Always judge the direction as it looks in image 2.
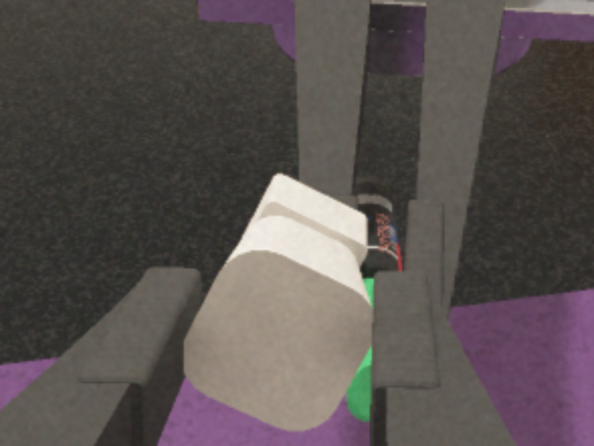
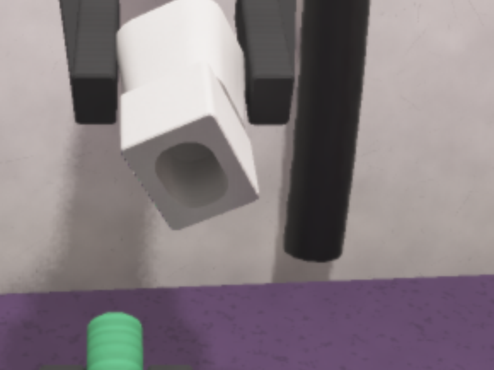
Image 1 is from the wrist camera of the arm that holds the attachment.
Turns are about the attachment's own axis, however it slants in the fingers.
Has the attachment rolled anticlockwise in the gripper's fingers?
yes
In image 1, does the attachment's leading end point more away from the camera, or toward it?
away
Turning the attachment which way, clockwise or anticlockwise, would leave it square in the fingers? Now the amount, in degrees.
27 deg clockwise
